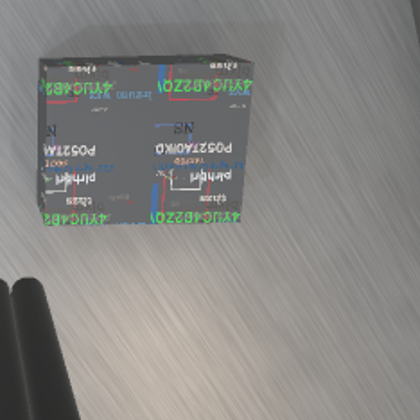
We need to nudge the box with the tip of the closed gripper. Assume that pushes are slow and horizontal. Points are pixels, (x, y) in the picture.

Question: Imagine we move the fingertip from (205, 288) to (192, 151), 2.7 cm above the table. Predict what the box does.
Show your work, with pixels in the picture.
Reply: In the picture, it goes mostly up.
The center of mass is at (136, 138). Projected to the push's height, it's at (141, 142).
The push's line passes right of the center of mass.
Pushing up, right of the center of mass, turns it counterclockwise.
Answer: It slides, and turns counterclockwise by about 20° (seen from above).
